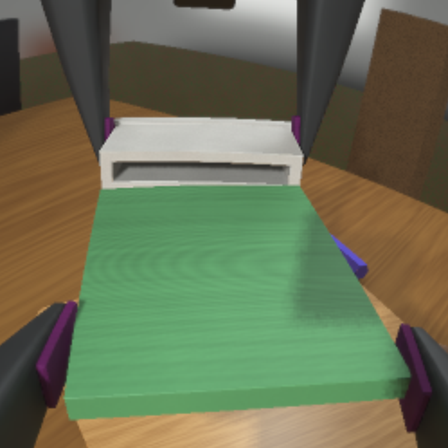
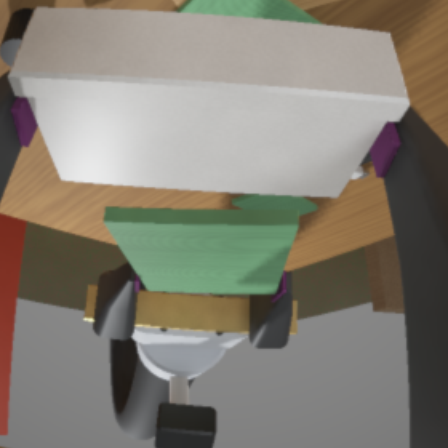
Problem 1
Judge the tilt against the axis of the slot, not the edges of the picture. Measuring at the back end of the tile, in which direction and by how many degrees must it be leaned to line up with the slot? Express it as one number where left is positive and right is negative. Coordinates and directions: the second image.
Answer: +6°

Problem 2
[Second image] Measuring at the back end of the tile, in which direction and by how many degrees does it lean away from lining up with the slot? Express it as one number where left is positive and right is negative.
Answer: -6°

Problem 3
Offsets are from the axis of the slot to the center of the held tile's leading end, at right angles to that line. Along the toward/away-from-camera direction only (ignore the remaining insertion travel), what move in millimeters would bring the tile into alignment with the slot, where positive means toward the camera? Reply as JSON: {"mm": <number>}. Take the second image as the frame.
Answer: {"mm": -3.2}

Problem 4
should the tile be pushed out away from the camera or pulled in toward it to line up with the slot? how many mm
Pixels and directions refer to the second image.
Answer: pushed out away from the camera, 3.2 mm

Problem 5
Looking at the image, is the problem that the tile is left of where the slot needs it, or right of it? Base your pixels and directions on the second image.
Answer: It's right of it.
